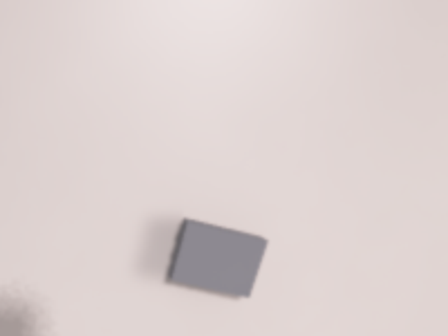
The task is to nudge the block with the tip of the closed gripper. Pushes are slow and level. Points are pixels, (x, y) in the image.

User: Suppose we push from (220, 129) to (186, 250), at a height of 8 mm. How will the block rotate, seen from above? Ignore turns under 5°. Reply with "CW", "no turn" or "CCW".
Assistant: CCW
